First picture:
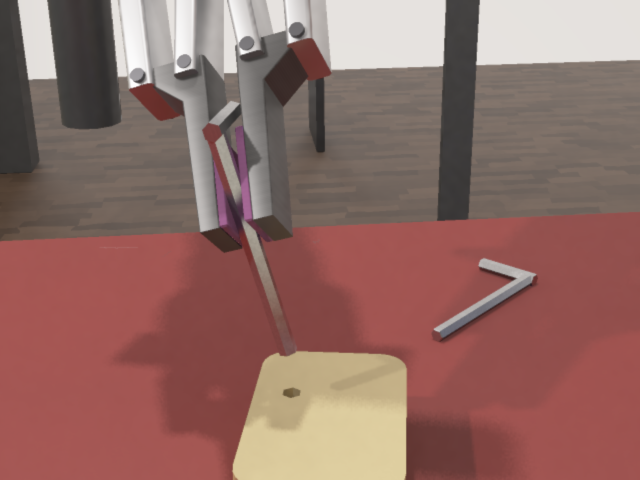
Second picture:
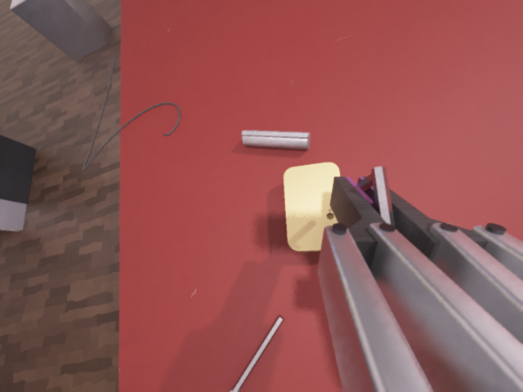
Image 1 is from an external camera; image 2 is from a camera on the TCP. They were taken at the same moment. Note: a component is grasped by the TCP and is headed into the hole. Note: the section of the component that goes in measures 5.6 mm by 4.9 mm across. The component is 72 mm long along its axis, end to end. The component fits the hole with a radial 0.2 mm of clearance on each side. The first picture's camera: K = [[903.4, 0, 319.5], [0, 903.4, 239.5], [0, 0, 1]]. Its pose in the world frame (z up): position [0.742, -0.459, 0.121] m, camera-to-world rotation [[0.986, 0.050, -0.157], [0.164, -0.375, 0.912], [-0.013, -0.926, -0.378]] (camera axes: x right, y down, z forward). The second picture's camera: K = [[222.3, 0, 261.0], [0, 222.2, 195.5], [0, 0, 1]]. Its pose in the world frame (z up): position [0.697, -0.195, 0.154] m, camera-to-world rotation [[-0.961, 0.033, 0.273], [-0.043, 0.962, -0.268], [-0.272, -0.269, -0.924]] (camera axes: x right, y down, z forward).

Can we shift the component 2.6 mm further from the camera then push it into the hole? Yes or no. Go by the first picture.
No. Tilt the component's back end 15° to the right and 4° nearer to the camera, pivoting on its tip. Then make that move, and push it straight in.
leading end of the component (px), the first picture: (288, 352)
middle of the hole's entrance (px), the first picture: (291, 392)
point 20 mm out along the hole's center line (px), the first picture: (289, 334)
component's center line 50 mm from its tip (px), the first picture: (236, 195)
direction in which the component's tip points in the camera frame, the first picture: [0.28, 0.91, 0.31]
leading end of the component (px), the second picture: (330, 208)
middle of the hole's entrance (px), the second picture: (330, 216)
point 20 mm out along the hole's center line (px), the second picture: (330, 210)
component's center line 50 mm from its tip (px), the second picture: (359, 188)
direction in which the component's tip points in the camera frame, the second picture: [0.00, 0.26, 0.97]
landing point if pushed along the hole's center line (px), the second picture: (329, 212)
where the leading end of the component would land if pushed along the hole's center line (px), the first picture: (290, 397)
